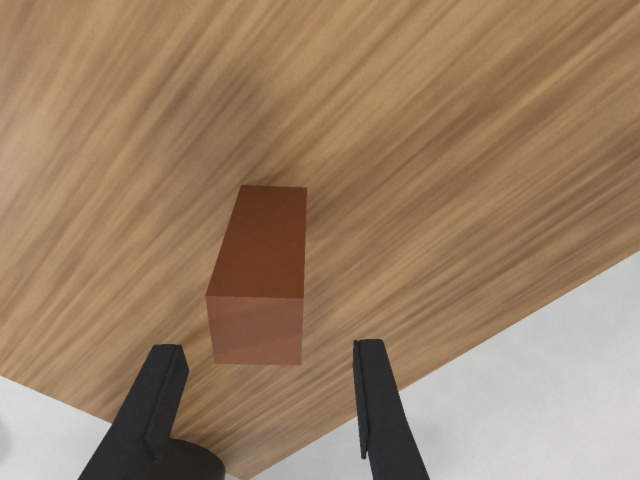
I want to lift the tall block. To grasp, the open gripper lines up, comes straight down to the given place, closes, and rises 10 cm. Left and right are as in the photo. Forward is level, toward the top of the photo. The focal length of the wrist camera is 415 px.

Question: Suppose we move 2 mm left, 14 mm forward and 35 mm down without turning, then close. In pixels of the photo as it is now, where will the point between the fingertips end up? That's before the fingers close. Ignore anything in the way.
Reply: (269, 238)

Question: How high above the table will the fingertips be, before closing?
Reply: 29 mm

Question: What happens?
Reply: It's held firmly, and lifts cleanly.

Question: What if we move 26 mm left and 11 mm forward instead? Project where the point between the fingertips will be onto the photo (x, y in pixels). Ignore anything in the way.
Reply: (159, 326)

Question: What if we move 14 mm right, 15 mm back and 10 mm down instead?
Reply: (323, 363)

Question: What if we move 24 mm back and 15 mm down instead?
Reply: (278, 368)

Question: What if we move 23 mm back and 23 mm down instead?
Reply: (279, 347)
